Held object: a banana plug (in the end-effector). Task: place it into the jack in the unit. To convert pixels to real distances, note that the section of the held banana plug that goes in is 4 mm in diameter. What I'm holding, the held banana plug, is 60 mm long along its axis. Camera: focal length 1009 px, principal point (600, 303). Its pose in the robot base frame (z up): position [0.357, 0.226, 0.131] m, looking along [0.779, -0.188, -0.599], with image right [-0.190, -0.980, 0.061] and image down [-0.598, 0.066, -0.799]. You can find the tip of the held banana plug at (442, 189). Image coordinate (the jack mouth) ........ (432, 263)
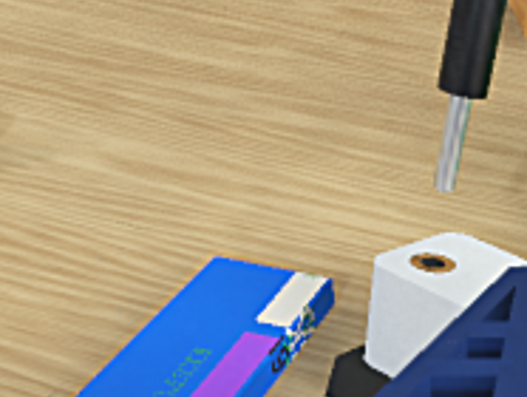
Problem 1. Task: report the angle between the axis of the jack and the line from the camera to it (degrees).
66
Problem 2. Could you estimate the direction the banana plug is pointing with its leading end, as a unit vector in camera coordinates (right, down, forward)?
[-0.25, 0.88, 0.40]
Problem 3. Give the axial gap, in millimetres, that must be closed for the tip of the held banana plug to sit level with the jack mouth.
14.5 mm
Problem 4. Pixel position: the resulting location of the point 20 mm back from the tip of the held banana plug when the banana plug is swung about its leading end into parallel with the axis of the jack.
(457, 78)
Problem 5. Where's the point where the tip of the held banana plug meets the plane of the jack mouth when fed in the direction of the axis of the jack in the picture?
(432, 263)
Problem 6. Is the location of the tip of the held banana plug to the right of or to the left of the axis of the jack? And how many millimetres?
0.0 mm
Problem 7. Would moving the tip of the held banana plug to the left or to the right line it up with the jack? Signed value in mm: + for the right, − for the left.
0.0
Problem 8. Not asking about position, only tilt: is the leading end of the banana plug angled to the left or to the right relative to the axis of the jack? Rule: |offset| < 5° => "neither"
neither
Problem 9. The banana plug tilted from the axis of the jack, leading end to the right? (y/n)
No
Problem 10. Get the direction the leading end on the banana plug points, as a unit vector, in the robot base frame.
[-0.17, 0.22, -0.96]
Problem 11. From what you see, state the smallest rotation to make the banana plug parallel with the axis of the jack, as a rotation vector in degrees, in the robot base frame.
[-3, 0, 1]
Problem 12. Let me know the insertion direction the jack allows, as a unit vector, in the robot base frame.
[-0.17, 0.17, -0.97]
